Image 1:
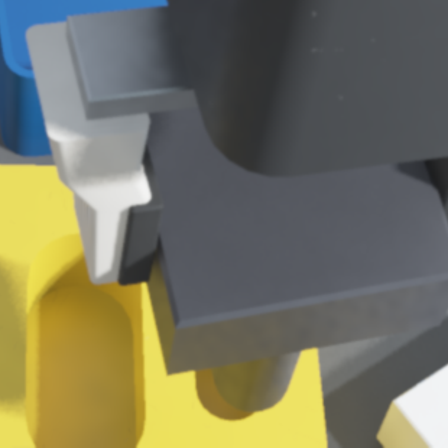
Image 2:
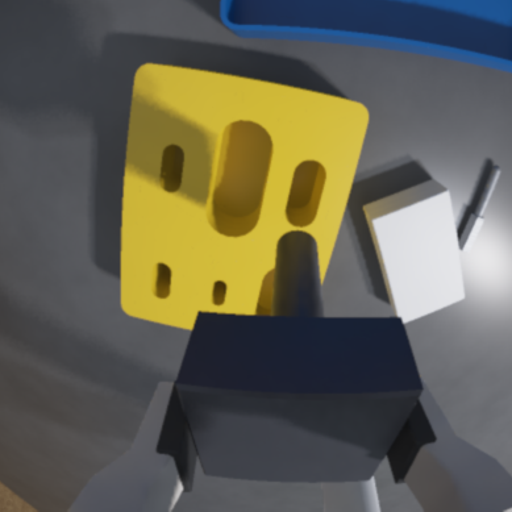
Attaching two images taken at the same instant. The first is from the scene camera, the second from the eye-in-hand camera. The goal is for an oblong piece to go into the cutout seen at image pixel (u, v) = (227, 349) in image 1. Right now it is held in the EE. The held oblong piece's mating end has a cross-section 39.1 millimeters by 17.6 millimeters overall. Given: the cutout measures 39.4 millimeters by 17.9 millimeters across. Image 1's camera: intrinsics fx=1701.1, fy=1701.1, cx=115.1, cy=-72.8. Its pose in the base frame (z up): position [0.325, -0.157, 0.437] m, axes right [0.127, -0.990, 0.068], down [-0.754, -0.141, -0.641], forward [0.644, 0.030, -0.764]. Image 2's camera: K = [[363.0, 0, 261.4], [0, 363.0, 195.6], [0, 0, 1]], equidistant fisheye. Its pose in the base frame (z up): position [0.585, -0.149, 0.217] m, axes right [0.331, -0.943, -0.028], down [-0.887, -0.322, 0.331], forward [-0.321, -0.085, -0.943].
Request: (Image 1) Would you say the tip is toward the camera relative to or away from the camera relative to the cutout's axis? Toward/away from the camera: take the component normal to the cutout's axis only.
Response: toward

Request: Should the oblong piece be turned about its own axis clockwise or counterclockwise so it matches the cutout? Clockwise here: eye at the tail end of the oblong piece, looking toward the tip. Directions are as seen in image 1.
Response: clockwise

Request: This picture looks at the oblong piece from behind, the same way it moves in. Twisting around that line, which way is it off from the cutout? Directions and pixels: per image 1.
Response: Counterclockwise.

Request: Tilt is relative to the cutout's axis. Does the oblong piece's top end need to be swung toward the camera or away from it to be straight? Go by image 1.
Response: The top end needs to be swung away from the camera.

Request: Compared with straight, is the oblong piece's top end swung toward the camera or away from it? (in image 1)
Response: The top end is swung toward the camera.
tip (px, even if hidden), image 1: (239, 331)
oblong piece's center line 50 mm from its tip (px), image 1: (263, 243)
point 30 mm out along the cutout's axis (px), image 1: (241, 293)
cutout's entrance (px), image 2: (305, 194)
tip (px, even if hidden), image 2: (295, 266)
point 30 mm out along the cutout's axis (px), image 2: (310, 215)
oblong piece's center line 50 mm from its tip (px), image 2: (295, 353)
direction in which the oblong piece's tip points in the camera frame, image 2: [0.08, -0.42, 0.91]
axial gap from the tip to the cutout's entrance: 46.8 mm
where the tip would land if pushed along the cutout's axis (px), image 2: (291, 224)
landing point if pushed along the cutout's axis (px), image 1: (216, 417)

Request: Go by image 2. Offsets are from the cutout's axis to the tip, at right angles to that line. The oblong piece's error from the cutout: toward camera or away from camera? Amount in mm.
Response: Away from camera, 15.7 mm.

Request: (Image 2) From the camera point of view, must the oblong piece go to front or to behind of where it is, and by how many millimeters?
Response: To front, 15.7 mm

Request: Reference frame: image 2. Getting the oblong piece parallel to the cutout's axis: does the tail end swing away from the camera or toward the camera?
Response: toward
